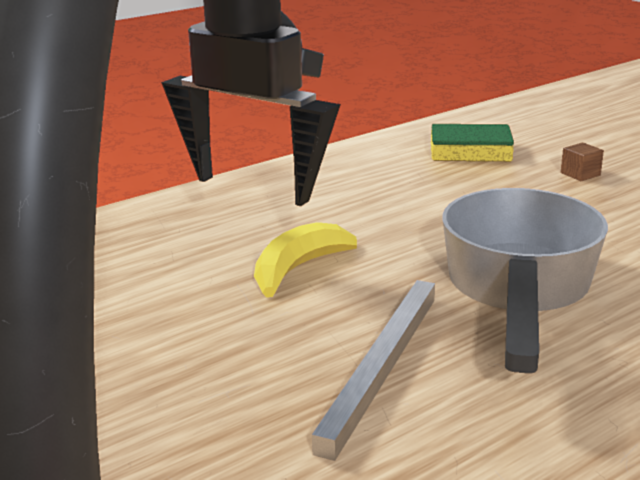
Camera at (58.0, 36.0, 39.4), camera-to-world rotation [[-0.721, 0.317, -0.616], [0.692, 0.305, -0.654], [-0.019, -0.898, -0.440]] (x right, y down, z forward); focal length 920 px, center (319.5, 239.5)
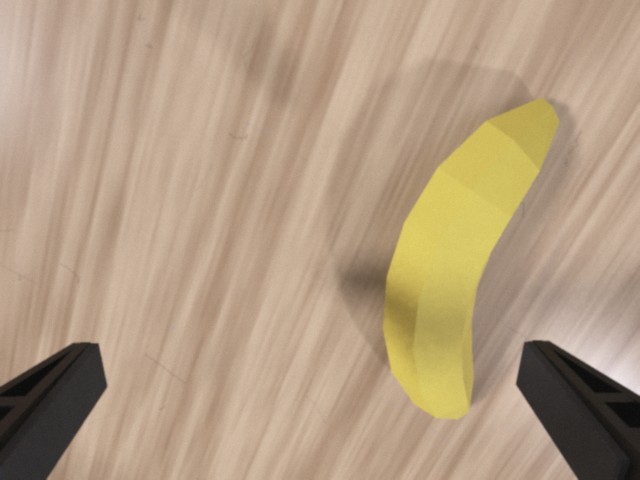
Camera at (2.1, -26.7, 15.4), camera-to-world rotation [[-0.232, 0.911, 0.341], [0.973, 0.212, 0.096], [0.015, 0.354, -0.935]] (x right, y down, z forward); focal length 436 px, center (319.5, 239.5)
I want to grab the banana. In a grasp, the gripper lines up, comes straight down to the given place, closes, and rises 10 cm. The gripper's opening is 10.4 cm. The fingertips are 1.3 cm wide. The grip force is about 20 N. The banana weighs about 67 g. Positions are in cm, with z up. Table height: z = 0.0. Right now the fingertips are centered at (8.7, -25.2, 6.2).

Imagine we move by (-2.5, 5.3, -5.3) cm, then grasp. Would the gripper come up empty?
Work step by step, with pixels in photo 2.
Open fingertips: (327, 242) and (618, 241)
Their height above the table: 1.0 cm
Way in: clear.
The fingers overlap it by 1.9 cm from their tips.
Width at the pads: 4.0 cm
Once gripped, the pads press on it about 10° from head-on.
Weight: about 67 g
Center of mass: (448, 282), 1.6 cm horizontally from the middle of where it's gripped
The pads can hold that.
Answer: No

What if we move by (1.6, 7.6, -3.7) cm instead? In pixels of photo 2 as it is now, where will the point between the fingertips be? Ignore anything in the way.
(509, 375)

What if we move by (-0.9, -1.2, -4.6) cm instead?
(284, 251)

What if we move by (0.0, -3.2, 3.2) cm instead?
(138, 441)

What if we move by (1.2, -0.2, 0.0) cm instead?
(295, 399)

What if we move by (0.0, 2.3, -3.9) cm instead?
(379, 305)
